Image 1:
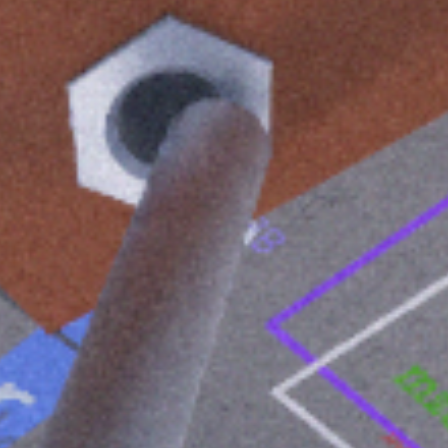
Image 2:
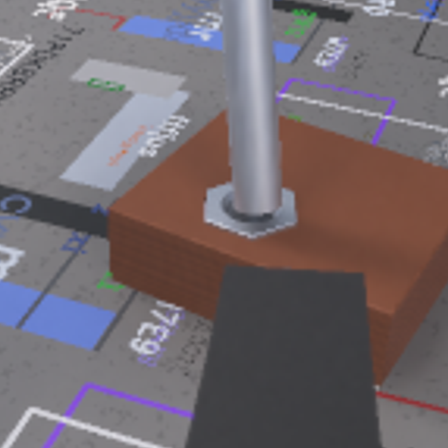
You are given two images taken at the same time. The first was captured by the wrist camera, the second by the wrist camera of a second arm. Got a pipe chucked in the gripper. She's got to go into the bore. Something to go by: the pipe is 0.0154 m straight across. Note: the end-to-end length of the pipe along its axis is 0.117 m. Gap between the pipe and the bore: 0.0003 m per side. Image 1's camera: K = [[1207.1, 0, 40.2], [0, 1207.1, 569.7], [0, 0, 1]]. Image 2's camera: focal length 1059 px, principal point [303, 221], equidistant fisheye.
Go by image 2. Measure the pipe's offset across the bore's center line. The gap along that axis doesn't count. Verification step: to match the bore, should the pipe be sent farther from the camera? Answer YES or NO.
YES
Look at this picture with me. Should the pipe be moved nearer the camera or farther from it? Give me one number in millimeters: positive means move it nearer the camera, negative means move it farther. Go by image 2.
-6 mm
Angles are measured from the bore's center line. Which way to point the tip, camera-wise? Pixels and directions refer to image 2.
Away from the camera.
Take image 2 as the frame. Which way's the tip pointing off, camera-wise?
Toward the camera.
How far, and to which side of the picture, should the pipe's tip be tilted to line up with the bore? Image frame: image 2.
6° to the left
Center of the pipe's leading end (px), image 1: [217, 149]
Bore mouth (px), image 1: [171, 127]
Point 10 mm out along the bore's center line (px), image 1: [174, 168]
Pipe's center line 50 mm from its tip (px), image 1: [134, 380]
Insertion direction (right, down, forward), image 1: [0.02, -0.79, 0.61]
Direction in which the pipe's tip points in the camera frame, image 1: [0.28, -0.76, 0.59]
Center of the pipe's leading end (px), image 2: [258, 205]
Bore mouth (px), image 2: [251, 205]
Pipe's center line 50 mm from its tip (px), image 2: [248, 48]
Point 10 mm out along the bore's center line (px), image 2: [252, 179]
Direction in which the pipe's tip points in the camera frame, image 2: [0.04, 0.92, 0.38]
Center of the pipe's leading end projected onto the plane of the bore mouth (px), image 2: [257, 216]
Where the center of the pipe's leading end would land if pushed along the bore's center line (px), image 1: [215, 131]
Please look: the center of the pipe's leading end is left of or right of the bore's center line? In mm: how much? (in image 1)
Right, 6 mm
